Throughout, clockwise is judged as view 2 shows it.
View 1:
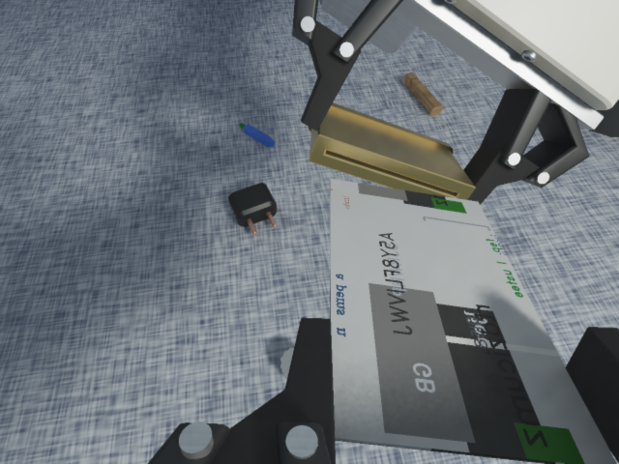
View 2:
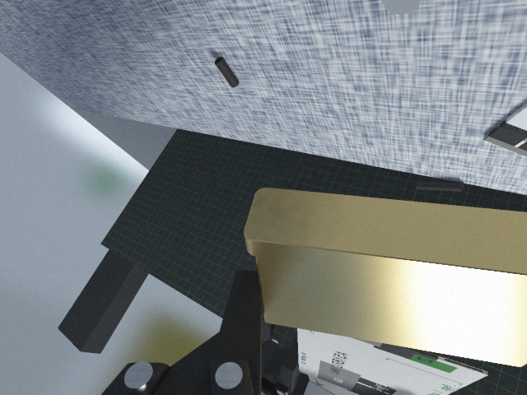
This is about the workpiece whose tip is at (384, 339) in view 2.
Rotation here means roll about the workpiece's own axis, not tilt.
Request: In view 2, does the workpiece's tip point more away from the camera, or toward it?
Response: toward
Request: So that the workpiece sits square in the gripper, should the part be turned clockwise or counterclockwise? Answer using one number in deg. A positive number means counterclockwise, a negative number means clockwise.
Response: -8
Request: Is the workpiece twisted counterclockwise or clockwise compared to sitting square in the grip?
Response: counterclockwise
